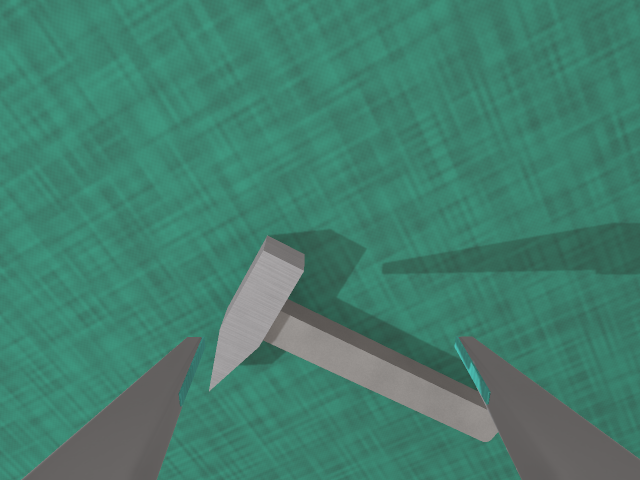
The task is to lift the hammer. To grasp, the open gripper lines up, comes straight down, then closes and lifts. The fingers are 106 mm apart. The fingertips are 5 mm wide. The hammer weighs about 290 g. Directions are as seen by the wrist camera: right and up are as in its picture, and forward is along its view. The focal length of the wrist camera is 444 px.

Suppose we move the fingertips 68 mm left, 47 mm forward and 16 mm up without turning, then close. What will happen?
It's held firmly, and lifts cleanly.

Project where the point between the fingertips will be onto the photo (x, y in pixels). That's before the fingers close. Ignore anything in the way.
[199, 290]

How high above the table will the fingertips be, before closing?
7 mm

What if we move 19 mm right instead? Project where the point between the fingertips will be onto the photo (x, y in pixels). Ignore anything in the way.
[374, 341]

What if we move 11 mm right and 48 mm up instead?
[356, 229]
